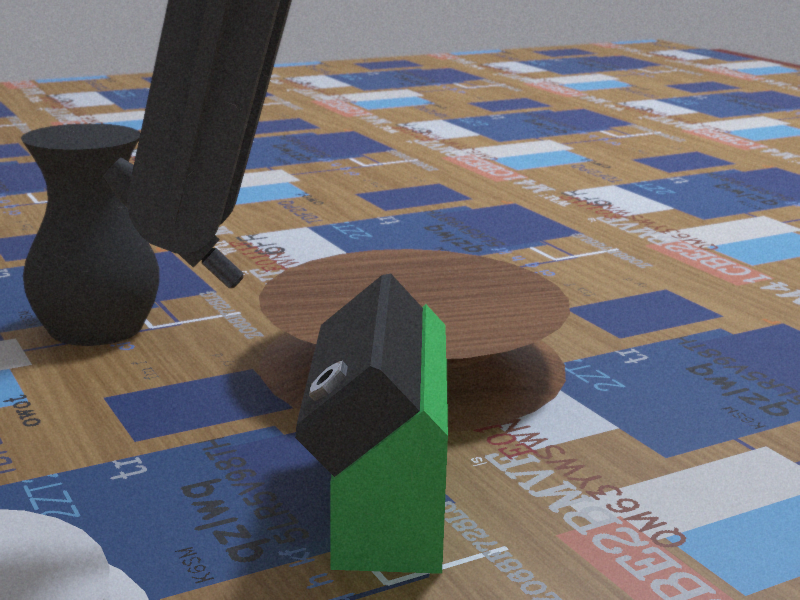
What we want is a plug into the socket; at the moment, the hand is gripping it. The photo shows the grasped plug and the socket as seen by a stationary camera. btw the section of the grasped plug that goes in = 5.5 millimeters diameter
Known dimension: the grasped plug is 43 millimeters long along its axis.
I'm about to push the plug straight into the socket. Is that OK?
Not yet. Swing the plug's back end 3° right and 5° towards the camera, pivoting on its leading end. Shift the plug 1 mm left and 4 mm towards the camera. Then push it straight in.
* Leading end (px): (238, 282)
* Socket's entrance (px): (324, 377)
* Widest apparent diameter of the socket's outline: 22 px
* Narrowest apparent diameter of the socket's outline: 6 px
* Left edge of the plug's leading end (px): (233, 288)
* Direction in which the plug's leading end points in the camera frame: [0.72, 0.68, 0.17]
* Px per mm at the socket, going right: 3.9
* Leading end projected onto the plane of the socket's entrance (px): (325, 372)
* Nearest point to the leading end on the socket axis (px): (237, 286)
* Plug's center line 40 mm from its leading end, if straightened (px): (126, 167)
